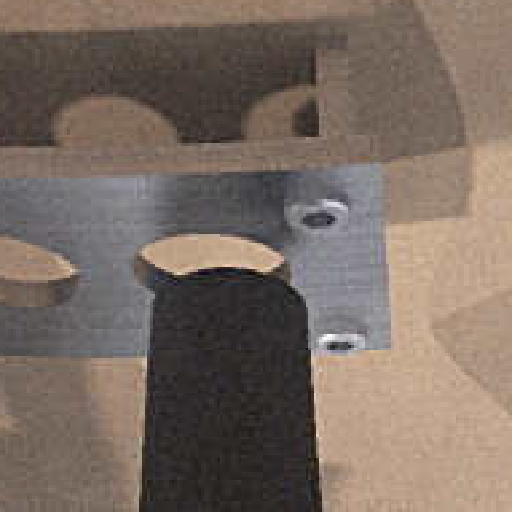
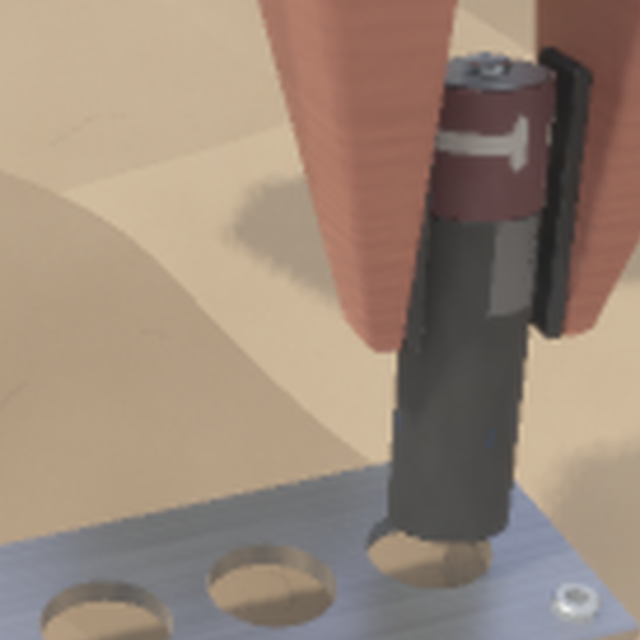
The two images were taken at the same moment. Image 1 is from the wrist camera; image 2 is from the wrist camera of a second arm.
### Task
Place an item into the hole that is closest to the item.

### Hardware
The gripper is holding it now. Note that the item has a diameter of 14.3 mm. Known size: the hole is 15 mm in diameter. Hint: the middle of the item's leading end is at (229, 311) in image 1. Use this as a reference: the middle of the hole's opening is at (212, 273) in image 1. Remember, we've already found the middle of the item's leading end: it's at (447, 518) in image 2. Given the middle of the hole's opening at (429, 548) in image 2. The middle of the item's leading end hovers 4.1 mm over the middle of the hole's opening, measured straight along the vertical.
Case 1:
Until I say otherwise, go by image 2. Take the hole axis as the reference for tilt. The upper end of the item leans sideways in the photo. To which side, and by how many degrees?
Left, 4°
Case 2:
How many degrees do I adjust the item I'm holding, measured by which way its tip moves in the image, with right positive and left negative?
-4°
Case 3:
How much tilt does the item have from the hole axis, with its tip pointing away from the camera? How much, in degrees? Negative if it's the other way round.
-10
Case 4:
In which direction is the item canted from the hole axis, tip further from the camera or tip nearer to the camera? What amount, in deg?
nearer, 10°
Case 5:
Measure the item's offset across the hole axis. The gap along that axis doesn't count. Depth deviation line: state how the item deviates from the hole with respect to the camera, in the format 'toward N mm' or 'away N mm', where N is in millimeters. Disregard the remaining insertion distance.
away 0.8 mm
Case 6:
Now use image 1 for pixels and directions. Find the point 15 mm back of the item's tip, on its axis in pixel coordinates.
(230, 450)
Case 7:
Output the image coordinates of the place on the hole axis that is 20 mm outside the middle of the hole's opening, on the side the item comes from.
(208, 472)
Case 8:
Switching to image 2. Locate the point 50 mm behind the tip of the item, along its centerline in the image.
(486, 71)
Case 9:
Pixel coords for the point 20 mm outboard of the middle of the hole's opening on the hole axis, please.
(452, 404)
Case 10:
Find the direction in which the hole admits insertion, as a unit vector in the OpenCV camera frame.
[-0.04, 0.70, 0.71]
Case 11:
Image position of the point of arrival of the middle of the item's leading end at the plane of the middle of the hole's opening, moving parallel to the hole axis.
(442, 546)
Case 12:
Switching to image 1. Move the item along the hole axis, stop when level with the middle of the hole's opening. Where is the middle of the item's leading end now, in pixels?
(230, 273)
